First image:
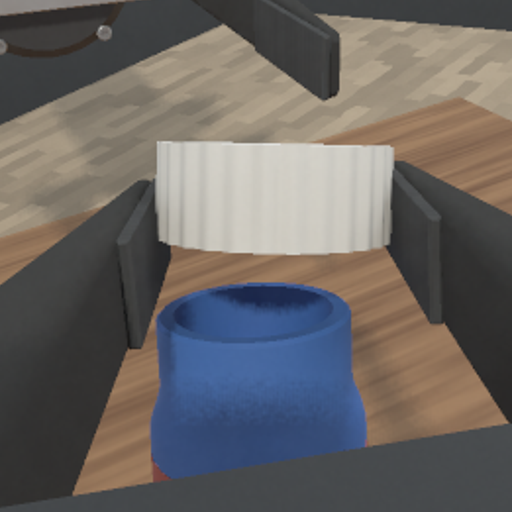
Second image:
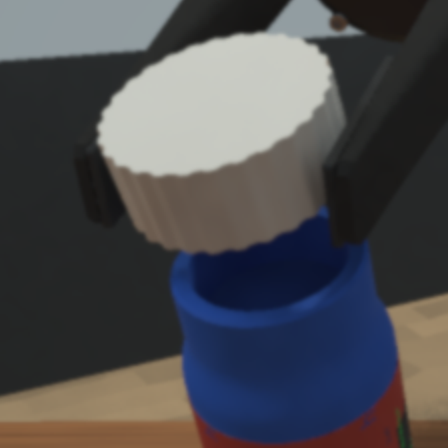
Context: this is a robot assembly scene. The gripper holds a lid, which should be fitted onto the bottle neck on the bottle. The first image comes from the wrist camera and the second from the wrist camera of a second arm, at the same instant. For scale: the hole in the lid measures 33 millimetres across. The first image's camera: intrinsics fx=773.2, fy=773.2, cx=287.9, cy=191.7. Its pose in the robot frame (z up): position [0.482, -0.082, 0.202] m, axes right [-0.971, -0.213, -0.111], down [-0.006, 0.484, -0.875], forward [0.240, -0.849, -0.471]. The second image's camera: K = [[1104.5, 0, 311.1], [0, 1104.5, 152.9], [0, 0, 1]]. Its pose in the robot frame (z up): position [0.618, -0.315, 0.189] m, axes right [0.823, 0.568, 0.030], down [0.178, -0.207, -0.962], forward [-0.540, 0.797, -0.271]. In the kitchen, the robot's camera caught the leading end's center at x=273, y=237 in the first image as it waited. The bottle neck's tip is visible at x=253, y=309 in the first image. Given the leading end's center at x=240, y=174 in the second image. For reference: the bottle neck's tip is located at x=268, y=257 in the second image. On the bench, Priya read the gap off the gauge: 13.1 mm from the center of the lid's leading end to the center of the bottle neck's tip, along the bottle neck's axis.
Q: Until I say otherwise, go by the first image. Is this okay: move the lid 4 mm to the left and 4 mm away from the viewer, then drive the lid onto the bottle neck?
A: No. Tilt the lid's rear end 4° to the left and 6° toward the viewer, pivoting on its leading end. Then make that move, and guide it straight on.
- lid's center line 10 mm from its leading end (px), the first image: x=274, y=174
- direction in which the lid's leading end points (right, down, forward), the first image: [-0.02, 1.00, 0.07]
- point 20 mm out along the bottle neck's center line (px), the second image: x=245, y=152
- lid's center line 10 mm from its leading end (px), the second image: x=222, y=124
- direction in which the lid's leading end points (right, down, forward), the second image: [0.24, 0.78, 0.57]
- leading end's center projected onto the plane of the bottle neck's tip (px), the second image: x=255, y=240
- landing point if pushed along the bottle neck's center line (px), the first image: x=276, y=316
